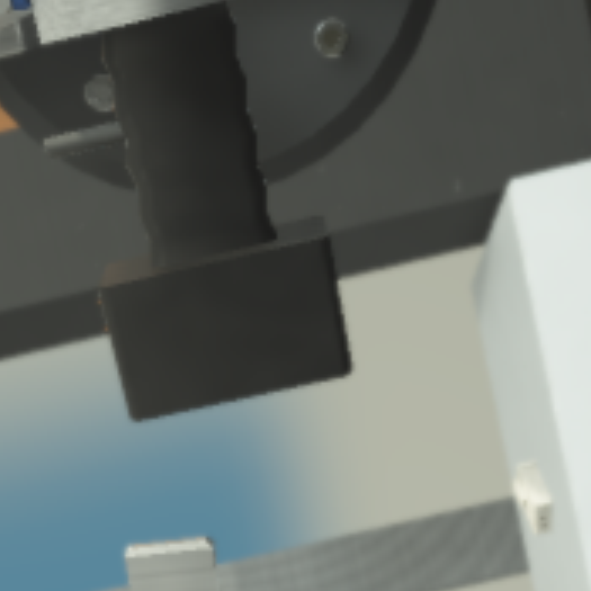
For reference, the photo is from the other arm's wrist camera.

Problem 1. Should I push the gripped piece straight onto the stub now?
No. Swing the gripped piece's tail end 5° right, pivoting on its leading end. Move the gripped piece 7.7 mm left and 3.9 mm to the near side. Then slide it straight on.

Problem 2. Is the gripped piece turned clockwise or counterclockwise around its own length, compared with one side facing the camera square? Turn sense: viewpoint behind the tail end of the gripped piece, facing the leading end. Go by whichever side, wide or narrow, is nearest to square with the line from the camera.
Clockwise
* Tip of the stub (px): (168,542)
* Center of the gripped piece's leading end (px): (241,382)
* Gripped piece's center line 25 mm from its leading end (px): (170,46)
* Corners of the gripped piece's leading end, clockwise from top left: (139,388), (346,343), (355,375), (129,424)
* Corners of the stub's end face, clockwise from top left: (131,544), (206,536), (205,540), (130,548)

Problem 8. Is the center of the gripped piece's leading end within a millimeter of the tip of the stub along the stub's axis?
No
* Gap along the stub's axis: 11.3 mm
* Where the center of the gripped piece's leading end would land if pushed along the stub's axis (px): (257,517)
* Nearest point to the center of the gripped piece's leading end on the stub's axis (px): (148,405)
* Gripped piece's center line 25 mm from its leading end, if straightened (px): (200,41)
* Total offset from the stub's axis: 8.6 mm
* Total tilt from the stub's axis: 5°
